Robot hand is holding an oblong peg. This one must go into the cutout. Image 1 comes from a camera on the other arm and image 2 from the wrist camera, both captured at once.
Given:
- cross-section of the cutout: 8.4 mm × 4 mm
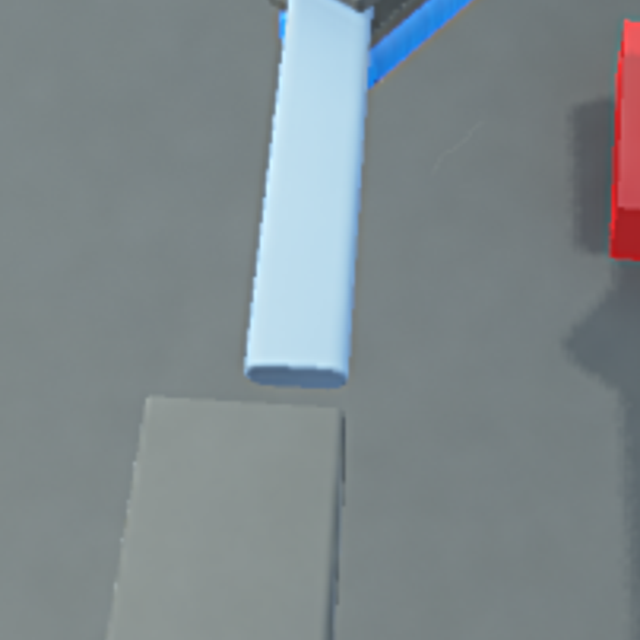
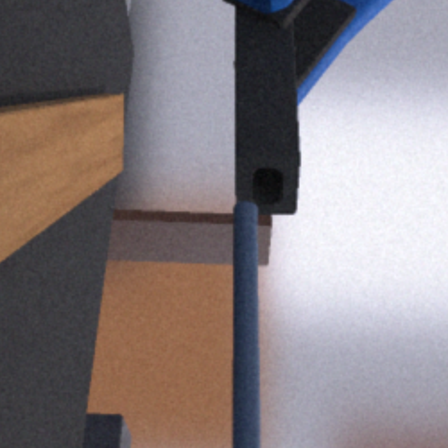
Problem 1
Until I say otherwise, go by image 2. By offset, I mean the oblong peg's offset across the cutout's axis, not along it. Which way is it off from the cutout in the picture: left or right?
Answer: Left

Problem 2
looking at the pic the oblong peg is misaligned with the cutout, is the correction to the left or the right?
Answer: to the right

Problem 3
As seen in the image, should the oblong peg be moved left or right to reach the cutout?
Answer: Right

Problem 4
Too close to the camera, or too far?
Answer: Too close.

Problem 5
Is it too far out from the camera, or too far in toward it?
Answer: Too far in toward the camera, 2.7 mm.
